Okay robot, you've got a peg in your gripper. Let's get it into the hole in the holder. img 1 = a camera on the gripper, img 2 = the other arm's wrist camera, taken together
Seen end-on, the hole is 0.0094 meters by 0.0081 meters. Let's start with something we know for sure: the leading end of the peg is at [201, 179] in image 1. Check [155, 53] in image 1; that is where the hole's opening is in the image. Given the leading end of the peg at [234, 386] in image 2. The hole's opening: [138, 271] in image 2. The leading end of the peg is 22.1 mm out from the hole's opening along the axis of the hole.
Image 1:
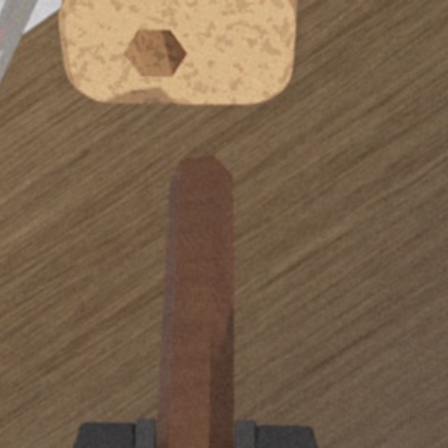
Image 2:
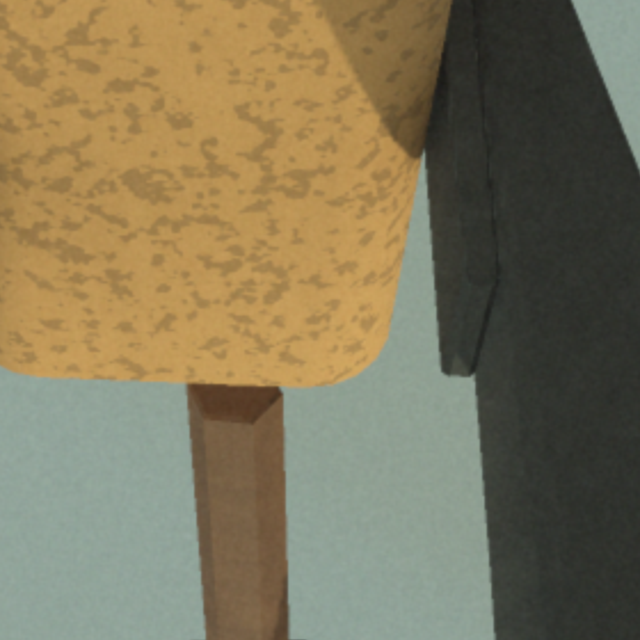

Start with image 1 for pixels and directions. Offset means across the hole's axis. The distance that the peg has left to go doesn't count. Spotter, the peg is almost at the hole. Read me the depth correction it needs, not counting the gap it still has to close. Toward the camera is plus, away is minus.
+1.7 mm
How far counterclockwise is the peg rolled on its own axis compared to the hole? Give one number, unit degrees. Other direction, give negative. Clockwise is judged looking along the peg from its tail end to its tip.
8.2
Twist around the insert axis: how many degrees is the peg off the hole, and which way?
8.2°, counterclockwise
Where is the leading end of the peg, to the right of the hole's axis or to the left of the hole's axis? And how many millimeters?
right, 8.8 mm
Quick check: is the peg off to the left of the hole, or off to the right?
It's off to the right.
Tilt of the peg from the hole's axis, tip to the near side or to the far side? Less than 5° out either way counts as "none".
far side
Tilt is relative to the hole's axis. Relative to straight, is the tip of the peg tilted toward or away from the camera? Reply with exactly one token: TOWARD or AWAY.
AWAY
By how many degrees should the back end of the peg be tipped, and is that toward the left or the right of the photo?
2.9°, toward the left.
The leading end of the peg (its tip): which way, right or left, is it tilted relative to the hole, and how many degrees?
Left, 2.9°
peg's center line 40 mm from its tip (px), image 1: [196, 385]
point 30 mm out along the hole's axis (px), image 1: [131, 204]
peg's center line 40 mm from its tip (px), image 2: [247, 633]
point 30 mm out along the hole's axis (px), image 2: [138, 454]
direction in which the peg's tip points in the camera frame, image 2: [-0.11, -0.74, -0.67]
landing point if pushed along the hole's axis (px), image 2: [244, 244]
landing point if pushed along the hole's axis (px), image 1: [214, 70]
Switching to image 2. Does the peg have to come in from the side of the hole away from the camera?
Yes
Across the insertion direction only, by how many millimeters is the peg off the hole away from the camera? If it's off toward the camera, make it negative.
+3.0 mm
